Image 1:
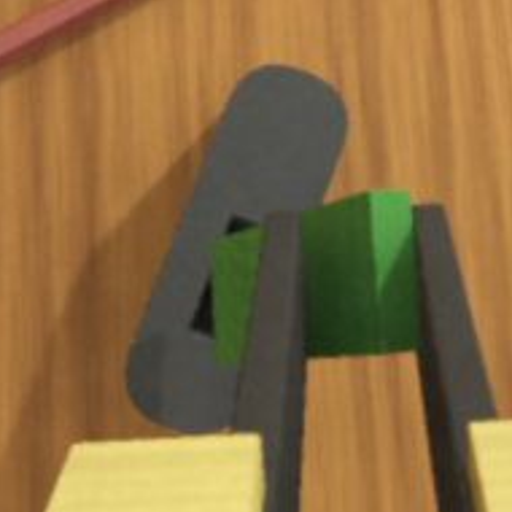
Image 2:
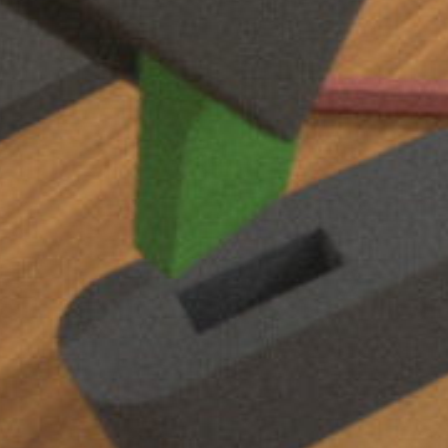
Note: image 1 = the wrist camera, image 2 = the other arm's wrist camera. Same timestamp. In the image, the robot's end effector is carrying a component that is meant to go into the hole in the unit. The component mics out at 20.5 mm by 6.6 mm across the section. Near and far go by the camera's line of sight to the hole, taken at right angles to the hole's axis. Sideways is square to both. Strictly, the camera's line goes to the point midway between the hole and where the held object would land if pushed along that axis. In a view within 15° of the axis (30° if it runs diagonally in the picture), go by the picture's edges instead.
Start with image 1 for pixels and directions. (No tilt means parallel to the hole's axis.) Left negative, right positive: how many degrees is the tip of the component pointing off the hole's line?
-20.1°
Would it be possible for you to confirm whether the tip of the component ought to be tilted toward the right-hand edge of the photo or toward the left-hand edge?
It ought to be tilted toward the right-hand edge.
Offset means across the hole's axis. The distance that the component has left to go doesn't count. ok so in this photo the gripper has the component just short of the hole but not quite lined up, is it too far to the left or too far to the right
too far to the left
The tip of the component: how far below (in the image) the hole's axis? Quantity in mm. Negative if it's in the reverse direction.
3.2
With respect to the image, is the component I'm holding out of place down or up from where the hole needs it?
down
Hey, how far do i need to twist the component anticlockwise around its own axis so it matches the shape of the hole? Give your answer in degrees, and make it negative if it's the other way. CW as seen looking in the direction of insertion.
-22.4
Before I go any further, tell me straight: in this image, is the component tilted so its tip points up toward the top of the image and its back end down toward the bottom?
No
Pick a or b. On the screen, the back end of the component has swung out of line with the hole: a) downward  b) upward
b
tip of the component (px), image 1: (230, 301)
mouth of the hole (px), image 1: (231, 280)
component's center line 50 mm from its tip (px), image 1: (394, 270)
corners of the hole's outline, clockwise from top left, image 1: (231, 216), (273, 231), (231, 346), (187, 331)
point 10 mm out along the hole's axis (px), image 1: (236, 281)
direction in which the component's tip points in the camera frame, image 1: [-0.55, 0.26, 0.80]
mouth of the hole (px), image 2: (260, 277)
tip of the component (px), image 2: (212, 218)
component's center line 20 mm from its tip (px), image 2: (227, 124)
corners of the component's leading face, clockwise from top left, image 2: (132, 247), (249, 160), (285, 191), (170, 282)
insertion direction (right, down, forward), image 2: [0.05, 0.64, 0.76]
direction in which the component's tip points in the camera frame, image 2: [-0.29, 0.51, 0.81]
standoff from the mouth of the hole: 14.3 mm
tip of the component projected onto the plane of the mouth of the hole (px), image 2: (236, 287)
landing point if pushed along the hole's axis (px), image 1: (224, 298)
